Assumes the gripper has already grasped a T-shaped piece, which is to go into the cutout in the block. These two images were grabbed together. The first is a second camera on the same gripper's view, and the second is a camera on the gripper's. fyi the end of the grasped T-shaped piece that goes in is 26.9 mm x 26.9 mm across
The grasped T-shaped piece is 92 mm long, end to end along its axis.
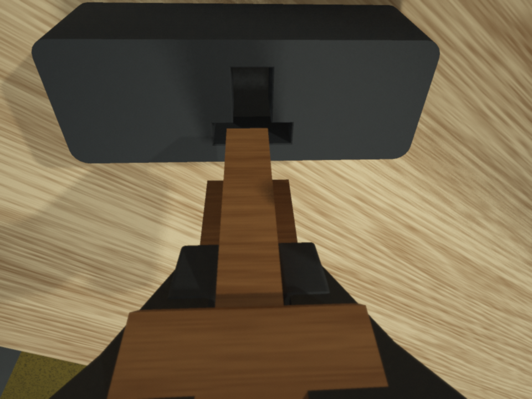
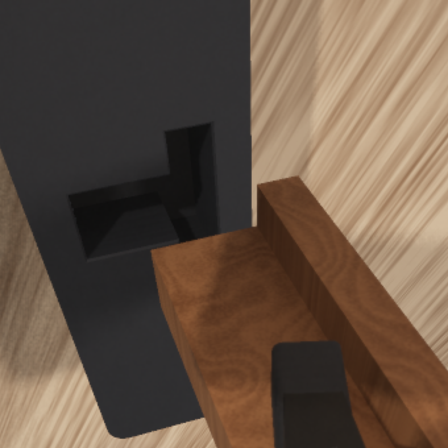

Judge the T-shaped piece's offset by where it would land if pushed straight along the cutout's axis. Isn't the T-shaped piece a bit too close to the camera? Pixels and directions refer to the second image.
No

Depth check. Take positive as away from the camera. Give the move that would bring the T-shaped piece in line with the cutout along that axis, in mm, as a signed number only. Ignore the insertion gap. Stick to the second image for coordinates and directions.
-5

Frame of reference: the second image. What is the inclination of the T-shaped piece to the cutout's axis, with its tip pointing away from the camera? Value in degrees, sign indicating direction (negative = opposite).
-0.5

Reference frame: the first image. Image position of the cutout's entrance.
[252, 108]

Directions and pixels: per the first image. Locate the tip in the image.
[247, 162]

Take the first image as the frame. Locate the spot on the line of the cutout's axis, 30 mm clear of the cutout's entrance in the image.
[254, 161]

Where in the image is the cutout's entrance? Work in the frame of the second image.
[148, 215]

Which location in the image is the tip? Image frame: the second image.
[224, 259]

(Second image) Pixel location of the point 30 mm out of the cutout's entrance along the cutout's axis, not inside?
[189, 309]

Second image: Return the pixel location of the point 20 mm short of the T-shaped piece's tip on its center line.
[260, 328]

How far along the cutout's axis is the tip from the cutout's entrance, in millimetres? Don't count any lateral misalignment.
16 mm

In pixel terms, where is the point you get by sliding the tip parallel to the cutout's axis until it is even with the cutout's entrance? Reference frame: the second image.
[199, 213]

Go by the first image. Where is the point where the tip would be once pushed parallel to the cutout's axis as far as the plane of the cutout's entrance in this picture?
[247, 135]

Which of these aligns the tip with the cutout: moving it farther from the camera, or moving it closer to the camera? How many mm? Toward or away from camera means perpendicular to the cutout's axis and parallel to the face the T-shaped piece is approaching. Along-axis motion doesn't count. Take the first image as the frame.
closer, 10 mm

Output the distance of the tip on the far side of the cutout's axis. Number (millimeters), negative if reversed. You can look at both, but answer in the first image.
10
